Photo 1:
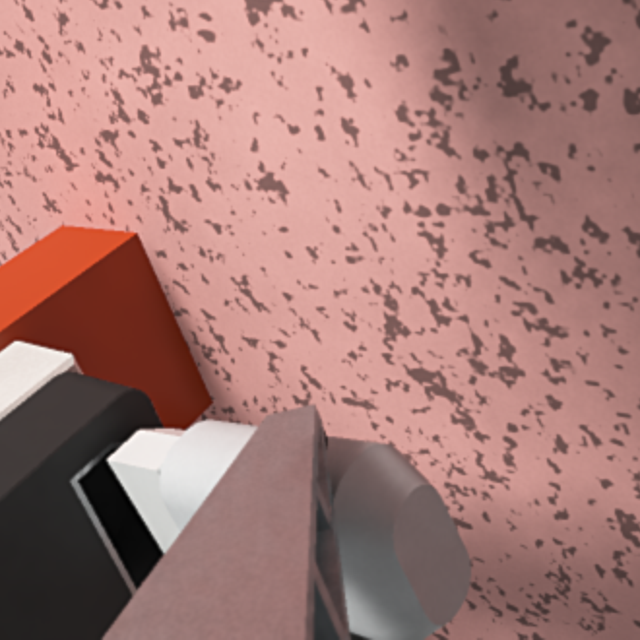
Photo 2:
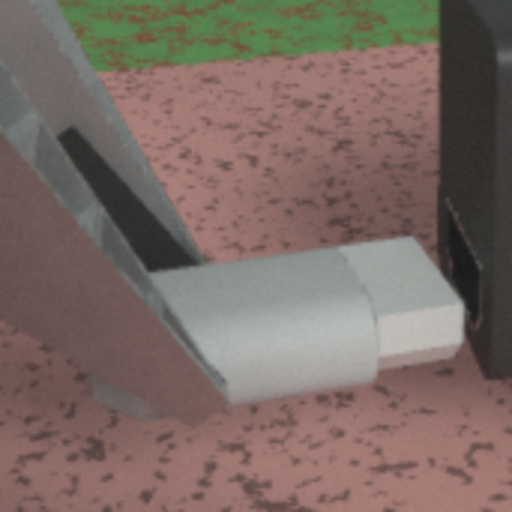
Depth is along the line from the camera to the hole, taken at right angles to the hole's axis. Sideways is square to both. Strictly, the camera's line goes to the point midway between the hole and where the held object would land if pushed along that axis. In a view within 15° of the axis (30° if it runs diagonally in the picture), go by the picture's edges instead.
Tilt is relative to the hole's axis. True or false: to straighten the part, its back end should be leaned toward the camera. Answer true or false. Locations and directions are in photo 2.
false
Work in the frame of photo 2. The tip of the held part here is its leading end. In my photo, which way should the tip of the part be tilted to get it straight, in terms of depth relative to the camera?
Toward the camera
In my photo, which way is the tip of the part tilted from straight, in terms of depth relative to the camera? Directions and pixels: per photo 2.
Away from the camera
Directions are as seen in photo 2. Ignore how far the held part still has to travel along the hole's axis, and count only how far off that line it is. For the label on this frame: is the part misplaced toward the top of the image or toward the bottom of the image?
Bottom
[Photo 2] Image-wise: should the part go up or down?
Up
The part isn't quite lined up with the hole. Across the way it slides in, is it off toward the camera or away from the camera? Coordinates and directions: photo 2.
away
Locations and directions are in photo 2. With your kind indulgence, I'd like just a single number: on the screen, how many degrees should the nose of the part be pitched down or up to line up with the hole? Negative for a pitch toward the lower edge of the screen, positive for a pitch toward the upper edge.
-3°
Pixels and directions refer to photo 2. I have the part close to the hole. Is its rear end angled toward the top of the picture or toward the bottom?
Bottom
